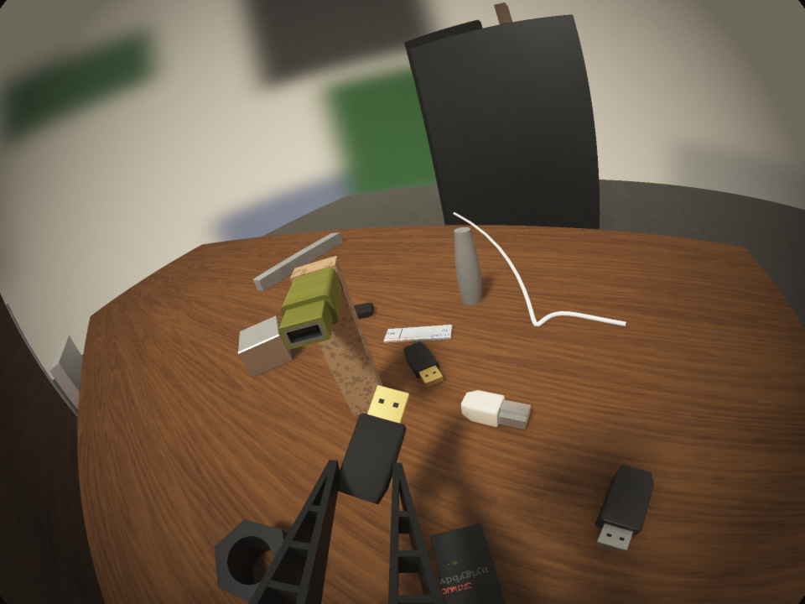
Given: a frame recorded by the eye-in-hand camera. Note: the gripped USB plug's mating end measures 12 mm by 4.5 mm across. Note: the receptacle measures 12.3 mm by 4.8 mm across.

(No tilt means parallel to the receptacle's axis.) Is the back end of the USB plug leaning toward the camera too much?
No
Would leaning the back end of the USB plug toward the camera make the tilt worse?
No
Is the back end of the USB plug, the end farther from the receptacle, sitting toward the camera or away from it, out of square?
Away from it
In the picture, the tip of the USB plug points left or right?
right
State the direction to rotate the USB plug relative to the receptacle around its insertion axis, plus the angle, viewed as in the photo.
counterclockwise, 13°
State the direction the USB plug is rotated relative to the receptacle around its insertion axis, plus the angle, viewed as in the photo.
clockwise, 13°
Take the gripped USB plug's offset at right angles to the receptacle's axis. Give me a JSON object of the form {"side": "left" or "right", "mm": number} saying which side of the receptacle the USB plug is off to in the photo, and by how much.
{"side": "right", "mm": 32.4}
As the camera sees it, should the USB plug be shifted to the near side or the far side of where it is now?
the near side
